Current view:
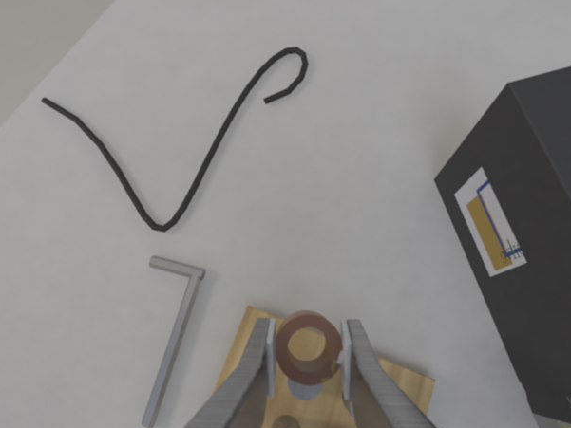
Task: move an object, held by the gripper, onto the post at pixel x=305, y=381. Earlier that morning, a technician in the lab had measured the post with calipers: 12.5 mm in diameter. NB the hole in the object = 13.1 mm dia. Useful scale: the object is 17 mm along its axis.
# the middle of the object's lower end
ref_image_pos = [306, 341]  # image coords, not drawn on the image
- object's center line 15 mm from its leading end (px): [308, 348]
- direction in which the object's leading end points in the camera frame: [0.03, 0.15, 0.99]
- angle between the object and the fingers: 20.4°

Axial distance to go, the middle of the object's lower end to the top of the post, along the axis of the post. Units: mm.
Hard to tell when looking along the axis: probably 0 to 15 mm. A side view would help.
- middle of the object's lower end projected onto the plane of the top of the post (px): [306, 341]

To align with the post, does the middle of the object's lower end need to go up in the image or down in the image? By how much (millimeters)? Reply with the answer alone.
down, 13.7 mm

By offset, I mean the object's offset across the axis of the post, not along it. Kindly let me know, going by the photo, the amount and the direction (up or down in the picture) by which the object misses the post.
Up, 13.7 mm

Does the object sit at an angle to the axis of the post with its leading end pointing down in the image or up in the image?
up

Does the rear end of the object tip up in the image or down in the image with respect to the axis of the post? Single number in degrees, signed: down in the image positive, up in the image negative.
9.7

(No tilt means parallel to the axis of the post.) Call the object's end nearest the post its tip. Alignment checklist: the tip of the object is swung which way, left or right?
left

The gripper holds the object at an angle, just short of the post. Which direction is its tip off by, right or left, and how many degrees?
Left, 2.7 degrees
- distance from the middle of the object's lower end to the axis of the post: 13.7 mm
